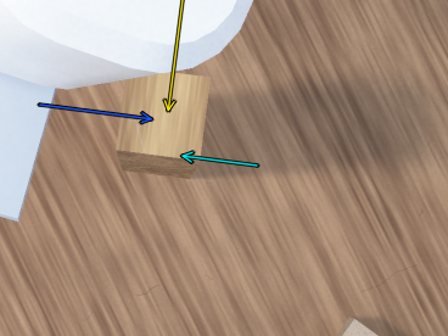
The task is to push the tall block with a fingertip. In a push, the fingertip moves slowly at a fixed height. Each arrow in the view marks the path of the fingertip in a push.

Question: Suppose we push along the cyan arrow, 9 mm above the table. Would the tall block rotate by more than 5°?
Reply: Yes
